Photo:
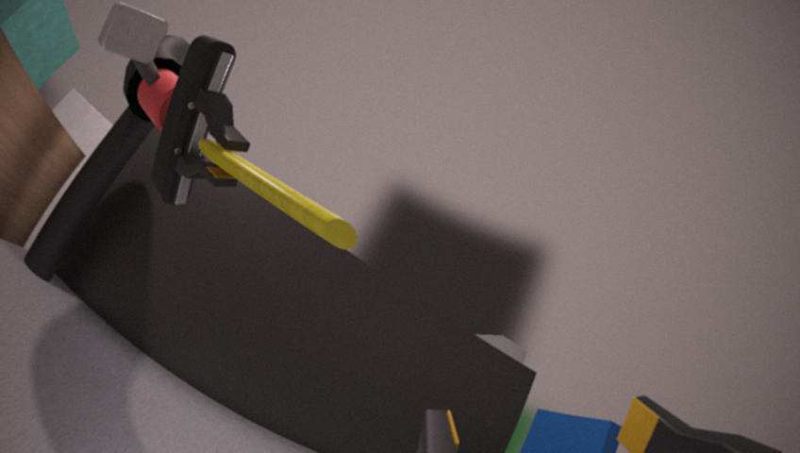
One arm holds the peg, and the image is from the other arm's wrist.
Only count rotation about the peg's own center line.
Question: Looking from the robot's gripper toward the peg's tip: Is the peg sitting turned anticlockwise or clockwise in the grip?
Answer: Anticlockwise
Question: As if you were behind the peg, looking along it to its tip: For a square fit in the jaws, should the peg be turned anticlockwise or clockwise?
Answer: Clockwise
